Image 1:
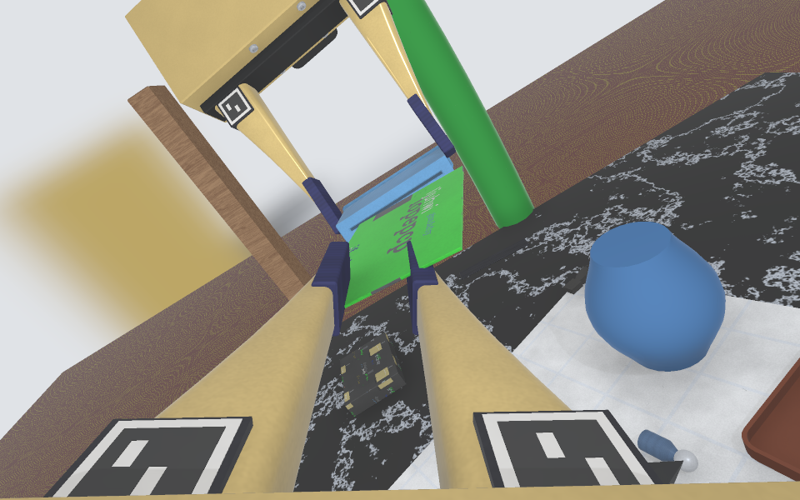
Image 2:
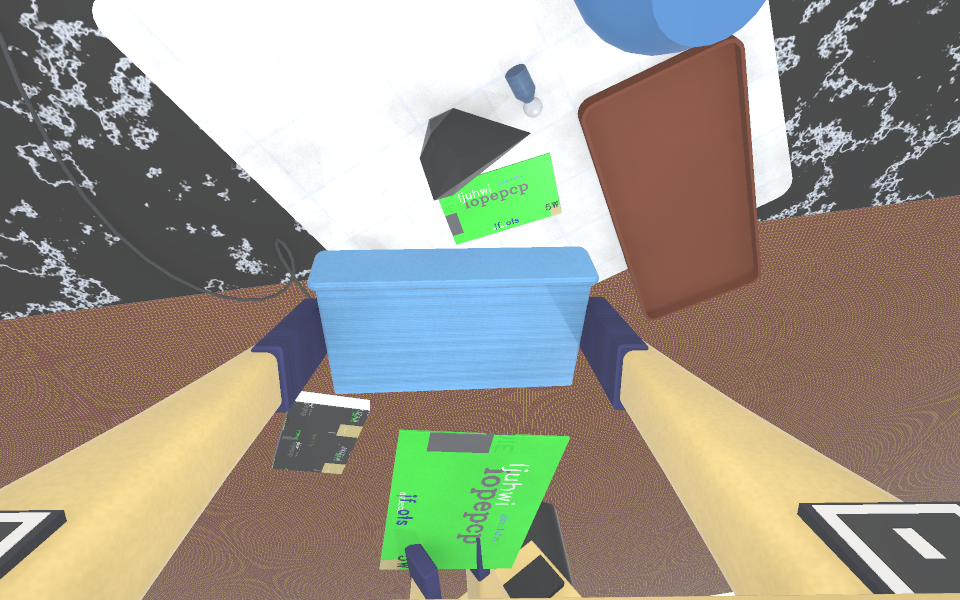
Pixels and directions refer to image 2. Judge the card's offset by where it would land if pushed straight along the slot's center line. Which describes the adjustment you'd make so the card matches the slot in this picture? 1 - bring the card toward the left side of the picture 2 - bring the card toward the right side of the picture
1

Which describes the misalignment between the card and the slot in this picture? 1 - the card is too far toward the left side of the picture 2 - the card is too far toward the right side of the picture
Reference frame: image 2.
2

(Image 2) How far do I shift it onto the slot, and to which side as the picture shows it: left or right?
10.3 mm to the left

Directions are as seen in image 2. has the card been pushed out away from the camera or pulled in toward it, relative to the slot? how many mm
pulled in toward the camera, 1.7 mm

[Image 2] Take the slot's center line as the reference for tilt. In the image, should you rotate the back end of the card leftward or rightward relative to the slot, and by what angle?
Rightward, 8.5°

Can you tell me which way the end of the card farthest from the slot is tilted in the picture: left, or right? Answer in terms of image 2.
Left
